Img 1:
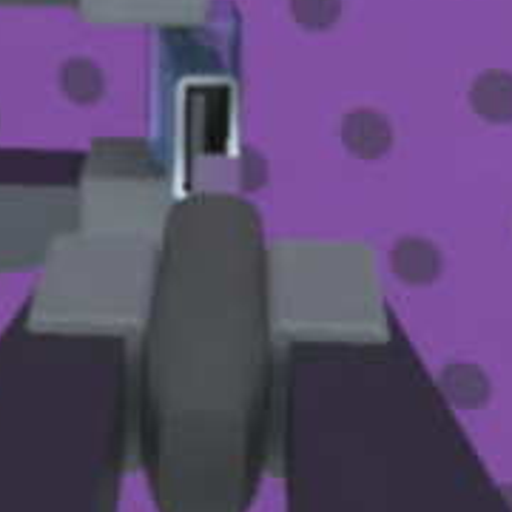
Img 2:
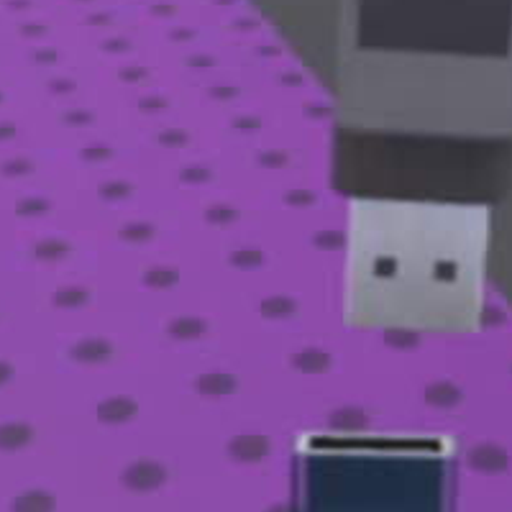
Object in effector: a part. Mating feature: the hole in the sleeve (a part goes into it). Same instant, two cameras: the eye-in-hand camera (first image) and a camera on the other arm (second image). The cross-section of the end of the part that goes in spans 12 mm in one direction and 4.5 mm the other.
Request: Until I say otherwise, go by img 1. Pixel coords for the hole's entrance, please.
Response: (206, 139)
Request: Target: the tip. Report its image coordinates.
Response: (216, 210)
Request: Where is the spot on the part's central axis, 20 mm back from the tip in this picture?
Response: (210, 314)
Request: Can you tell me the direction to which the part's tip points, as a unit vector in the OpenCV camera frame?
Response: [0.02, -0.31, 0.95]
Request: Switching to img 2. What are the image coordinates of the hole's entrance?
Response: (375, 444)
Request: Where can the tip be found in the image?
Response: (411, 323)
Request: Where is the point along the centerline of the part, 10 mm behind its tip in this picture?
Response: (418, 215)
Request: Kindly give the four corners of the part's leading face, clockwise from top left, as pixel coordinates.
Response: (345, 312), (475, 320), (478, 335), (343, 327)
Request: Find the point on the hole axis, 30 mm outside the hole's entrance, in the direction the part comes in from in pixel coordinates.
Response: (381, 114)
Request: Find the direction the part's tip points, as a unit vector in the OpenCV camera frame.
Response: [-0.06, 0.95, 0.31]
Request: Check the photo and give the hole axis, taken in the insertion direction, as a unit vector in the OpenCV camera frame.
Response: [-0.02, 0.98, 0.19]
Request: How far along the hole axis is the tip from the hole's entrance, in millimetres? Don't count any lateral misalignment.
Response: 11.4 mm
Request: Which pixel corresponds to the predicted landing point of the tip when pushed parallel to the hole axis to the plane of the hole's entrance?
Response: (408, 445)
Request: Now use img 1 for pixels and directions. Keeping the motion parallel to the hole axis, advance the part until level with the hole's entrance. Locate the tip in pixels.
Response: (205, 166)
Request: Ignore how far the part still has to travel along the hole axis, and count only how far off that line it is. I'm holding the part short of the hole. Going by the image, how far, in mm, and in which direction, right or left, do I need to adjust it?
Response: 0.8 mm, right
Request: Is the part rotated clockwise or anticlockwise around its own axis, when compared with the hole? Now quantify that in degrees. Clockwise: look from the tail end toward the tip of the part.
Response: 0 degrees
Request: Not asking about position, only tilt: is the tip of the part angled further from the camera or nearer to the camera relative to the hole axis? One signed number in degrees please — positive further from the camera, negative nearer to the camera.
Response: -1
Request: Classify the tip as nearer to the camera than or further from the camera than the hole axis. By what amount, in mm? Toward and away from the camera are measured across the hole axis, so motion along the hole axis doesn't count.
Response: 3.0 mm further
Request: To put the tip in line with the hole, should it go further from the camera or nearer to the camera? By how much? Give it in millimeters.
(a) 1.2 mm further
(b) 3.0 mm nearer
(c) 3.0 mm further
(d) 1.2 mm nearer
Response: b
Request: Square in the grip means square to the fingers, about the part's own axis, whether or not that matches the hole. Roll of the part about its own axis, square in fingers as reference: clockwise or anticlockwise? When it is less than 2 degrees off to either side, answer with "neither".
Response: neither
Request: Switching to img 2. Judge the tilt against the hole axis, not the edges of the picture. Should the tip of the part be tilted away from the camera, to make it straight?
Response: No
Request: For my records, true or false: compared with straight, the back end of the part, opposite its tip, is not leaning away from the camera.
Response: True
